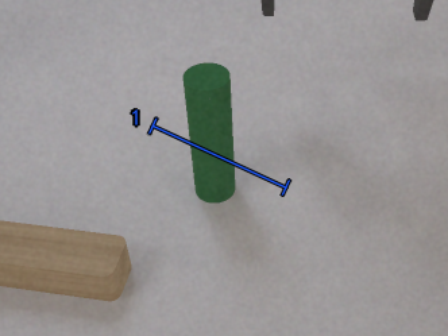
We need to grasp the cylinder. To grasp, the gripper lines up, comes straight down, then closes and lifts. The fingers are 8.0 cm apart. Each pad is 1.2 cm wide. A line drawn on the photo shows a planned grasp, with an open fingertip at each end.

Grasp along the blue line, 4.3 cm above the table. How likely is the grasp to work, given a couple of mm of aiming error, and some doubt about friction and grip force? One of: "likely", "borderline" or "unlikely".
unlikely
